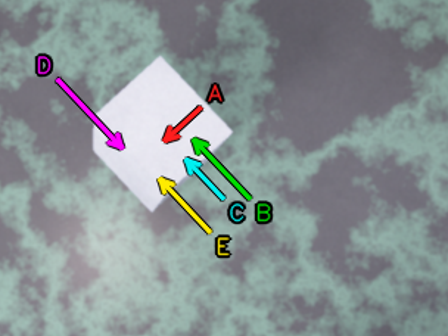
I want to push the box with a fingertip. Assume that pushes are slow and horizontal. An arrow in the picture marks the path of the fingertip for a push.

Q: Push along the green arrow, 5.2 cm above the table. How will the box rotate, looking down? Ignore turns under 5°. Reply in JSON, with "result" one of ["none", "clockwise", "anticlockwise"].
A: {"result": "anticlockwise"}
